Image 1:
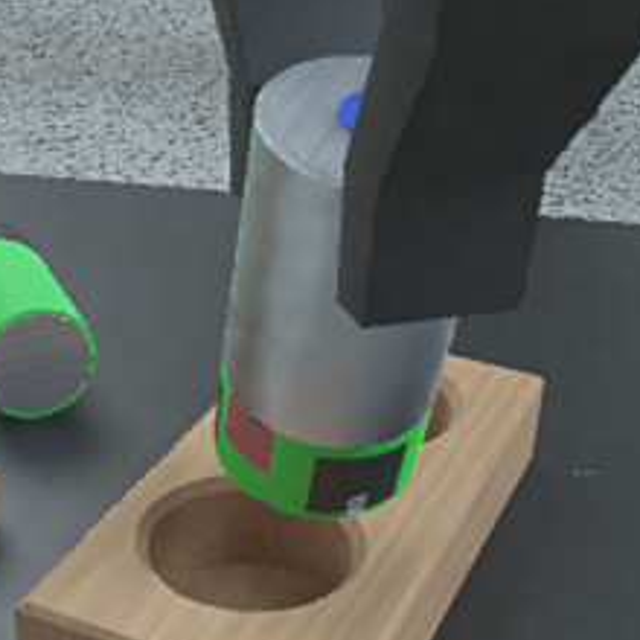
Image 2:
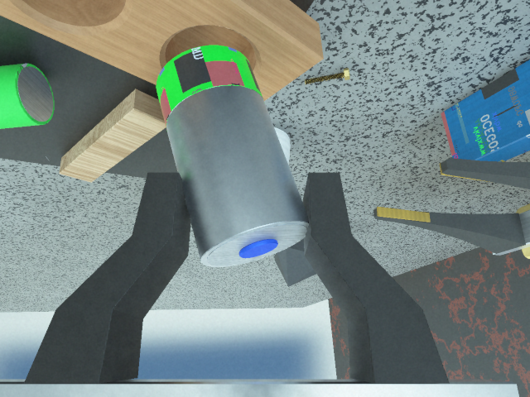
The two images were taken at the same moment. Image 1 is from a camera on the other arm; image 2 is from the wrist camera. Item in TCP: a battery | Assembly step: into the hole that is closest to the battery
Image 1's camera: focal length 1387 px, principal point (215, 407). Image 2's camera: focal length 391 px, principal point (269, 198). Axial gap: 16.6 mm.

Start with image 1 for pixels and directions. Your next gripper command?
Swing the battery's tail end 5° left and 14° to the far side, pivoting on its tip. Move the battery 9.5 mm left and 4.3 mm to the near side. Then guide it straight in.
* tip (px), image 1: (314, 442)
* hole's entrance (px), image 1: (250, 538)
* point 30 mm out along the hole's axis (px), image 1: (257, 380)
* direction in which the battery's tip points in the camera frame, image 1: [-0.09, 0.71, 0.70]
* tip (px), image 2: (205, 81)
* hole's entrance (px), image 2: (211, 64)
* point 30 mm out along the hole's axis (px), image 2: (211, 131)
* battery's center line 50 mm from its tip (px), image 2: (246, 212)
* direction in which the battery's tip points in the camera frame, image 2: [-0.31, -0.88, 0.36]
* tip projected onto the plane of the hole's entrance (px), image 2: (205, 44)
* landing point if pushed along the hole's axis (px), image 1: (308, 526)
